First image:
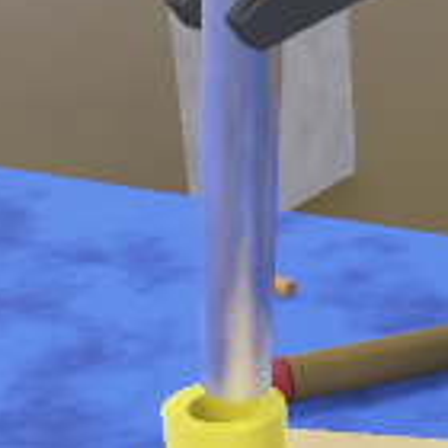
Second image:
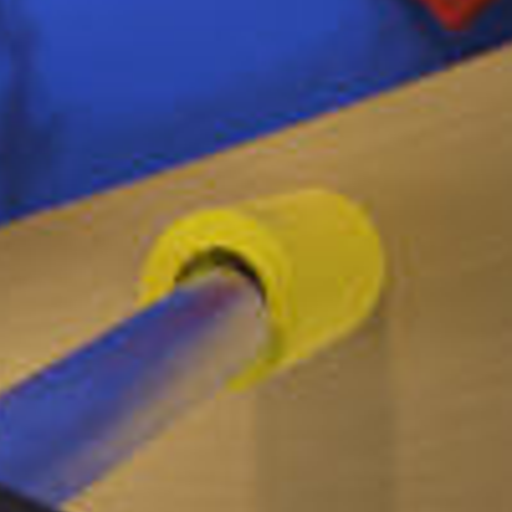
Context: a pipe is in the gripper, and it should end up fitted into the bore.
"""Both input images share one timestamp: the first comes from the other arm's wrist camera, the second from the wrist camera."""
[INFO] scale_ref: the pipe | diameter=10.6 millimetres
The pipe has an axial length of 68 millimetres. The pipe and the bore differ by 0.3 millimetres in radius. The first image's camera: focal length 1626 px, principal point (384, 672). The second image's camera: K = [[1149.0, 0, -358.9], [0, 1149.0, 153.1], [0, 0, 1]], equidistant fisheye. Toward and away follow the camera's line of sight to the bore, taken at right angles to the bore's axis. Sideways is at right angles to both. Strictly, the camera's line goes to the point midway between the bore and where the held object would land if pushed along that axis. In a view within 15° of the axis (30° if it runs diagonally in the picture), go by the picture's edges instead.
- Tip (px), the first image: (235, 383)
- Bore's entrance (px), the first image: (223, 406)
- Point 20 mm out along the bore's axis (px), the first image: (209, 278)
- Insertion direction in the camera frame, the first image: [0.04, 0.82, 0.57]
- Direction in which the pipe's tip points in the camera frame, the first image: [-0.08, 0.73, 0.68]
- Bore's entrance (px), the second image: (218, 301)
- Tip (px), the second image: (222, 319)
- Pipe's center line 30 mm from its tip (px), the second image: (46, 440)
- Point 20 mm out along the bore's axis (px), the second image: (124, 335)
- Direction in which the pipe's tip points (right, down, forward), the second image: [0.82, -0.22, 0.53]
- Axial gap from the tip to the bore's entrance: 3.2 mm
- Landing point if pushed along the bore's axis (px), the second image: (235, 314)
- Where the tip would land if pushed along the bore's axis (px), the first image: (237, 402)
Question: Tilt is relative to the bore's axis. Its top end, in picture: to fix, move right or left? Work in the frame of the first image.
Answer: left
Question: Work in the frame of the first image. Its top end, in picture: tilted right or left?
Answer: right
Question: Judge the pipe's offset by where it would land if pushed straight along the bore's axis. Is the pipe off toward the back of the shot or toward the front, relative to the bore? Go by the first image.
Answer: Toward the back
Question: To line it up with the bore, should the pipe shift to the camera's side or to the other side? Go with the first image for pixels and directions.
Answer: the camera's side
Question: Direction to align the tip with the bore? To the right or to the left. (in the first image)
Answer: Left
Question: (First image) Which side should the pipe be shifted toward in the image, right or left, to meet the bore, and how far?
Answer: Left, 2.2 mm
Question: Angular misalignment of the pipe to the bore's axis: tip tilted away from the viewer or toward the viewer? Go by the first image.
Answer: Away
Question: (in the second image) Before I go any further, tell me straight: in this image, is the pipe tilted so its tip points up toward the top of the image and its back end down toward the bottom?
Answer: Yes
